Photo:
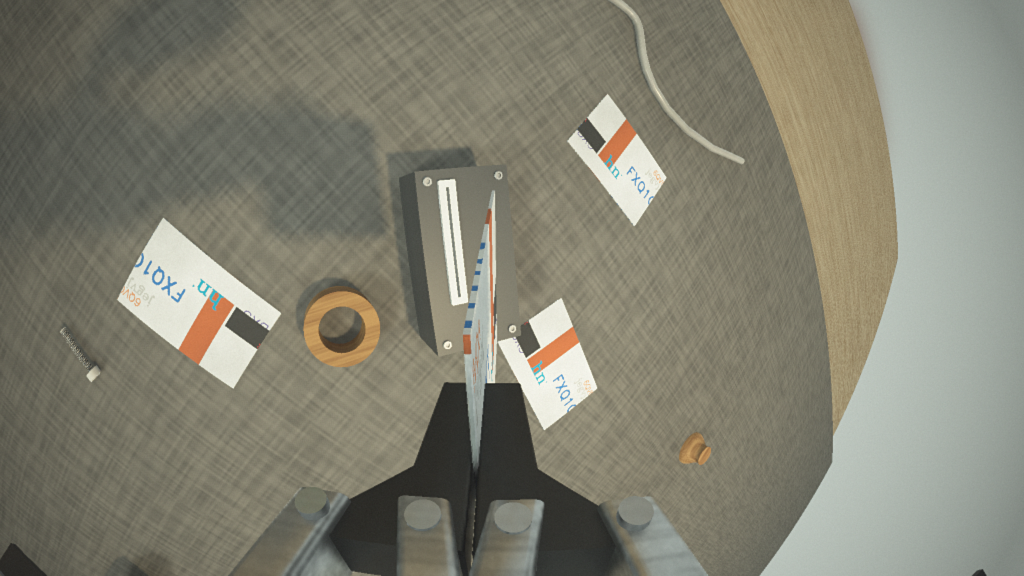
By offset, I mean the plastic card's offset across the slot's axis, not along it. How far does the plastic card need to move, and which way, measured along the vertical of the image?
6.1 mm toward the top
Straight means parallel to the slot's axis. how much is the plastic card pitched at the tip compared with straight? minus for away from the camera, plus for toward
-22.4°
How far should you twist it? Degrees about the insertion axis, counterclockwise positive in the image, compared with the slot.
+2.3
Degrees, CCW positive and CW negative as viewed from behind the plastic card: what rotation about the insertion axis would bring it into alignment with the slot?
2.3°
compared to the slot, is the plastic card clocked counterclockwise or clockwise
clockwise
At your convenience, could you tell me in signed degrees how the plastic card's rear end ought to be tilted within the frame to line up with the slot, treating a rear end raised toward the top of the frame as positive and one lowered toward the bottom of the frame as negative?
+20.7°
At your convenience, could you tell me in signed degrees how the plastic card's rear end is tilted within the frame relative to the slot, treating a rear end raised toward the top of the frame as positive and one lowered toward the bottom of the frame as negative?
-20.7°
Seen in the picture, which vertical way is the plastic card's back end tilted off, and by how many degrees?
Down, 20.7°
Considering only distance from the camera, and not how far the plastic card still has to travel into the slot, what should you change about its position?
Move it farther from the camera
